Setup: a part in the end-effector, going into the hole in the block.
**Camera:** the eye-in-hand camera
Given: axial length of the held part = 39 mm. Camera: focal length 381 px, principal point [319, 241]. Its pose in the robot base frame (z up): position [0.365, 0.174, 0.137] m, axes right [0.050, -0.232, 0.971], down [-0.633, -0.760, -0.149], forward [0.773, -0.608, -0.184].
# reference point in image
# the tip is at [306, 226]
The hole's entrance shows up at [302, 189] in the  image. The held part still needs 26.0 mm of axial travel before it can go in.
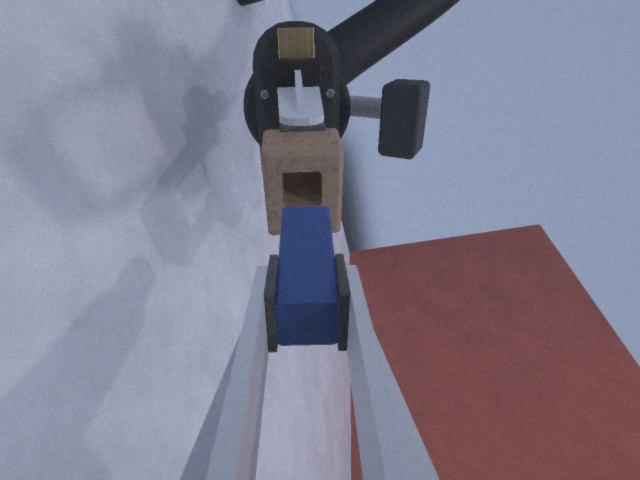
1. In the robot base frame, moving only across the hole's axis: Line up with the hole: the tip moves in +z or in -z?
-z
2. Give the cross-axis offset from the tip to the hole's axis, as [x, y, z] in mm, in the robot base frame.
[-0.1, -2.0, -0.9]
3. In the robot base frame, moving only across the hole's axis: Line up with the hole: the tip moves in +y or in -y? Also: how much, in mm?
2 mm -y
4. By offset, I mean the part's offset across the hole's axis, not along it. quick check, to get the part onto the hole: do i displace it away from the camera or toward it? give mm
away from the camera, 2 mm
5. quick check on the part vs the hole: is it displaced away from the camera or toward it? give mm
toward the camera, 2 mm
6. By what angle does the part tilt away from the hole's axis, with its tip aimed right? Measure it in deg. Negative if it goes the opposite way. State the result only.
2
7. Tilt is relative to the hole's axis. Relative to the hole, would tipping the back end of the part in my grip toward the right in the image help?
Yes
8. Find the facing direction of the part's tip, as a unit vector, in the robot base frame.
[1.00, -0.02, -0.09]
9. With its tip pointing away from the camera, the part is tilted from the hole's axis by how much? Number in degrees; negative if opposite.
1
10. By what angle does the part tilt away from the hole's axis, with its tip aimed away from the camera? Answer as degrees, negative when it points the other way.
1
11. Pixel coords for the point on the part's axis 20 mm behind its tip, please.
[306, 268]
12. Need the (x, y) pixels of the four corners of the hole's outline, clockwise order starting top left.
[281, 172], [322, 171], [321, 205], [283, 207]
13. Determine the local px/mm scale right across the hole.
2.7
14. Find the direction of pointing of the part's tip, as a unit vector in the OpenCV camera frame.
[-0.04, -0.60, 0.80]
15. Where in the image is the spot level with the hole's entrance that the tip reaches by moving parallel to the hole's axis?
[303, 184]
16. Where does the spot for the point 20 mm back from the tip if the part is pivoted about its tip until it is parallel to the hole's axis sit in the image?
[309, 269]
